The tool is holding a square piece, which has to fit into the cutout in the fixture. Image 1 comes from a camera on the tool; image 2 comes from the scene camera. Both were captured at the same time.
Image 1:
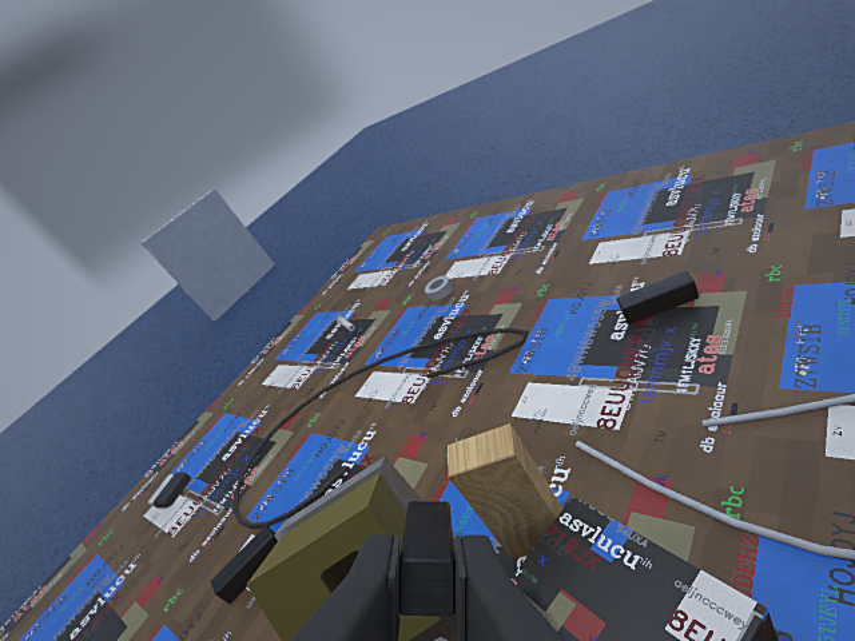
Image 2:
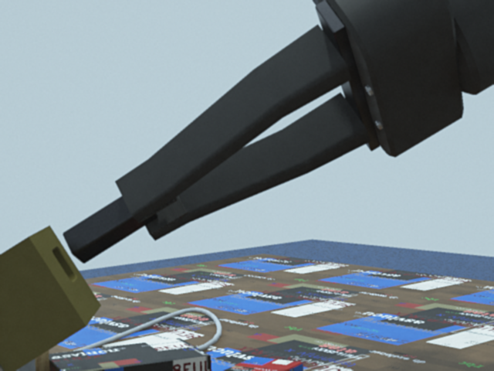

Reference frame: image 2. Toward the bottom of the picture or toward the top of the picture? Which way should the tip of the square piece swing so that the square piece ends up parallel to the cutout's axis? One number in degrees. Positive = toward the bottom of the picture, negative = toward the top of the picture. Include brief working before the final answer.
Tip at [72, 248]
30 mm back along its center line: [123, 216]
If it were straight, that would be at [123, 216]
The difference has a component of 0.0 px toward the bottom of the picture
At about 2.01 px/mm, that's 0.0 / 2.01 = 0.0 mm
Its back end leans asin(0.0 / 30) = 0° that way
Answer: 0
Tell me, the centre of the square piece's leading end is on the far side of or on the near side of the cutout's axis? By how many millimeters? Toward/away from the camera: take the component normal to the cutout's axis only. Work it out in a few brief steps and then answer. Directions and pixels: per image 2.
Image 2: tip at [72, 248], cutout at [64, 264]
Image 1: tip at [428, 521], cutout at [352, 582]
Let g be the gap along the axis, d the offset away from image 2's camera, and s the offset downward in image 2
s ≈ -4.2 mm
In image 2 it looks 7.2 mm out along the axis: 0.98 g + 0.21 d = 7.2
In image 1 it looks -24.7 mm out along the axis: 0.46 g - 0.67 d + 0.58 s = -24.7
Solving: g = 0.2 mm, d = 33.4 mm
Answer: Far side, 33.4 mm
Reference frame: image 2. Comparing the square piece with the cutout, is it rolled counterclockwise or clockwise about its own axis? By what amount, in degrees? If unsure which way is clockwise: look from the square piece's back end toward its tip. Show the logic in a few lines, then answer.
Across its tip, its midline runs from [67, 238] to [77, 259]
Matched to the cutout, that would run from [65, 237] to [79, 260]
So it's rolled about 33° clockwise
Answer: Clockwise, 33°
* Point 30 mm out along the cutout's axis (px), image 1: [335, 635]
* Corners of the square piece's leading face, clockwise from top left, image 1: [409, 502], [448, 502], [448, 541], [409, 541]
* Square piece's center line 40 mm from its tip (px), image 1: [427, 579]
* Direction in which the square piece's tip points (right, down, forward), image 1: [0.01, 0.02, 1.00]
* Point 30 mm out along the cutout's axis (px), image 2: [119, 229]
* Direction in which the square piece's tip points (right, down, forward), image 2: [-0.85, 0.53, 0.01]
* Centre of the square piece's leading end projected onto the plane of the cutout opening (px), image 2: [72, 249]
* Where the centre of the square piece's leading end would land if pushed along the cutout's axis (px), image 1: [428, 521]
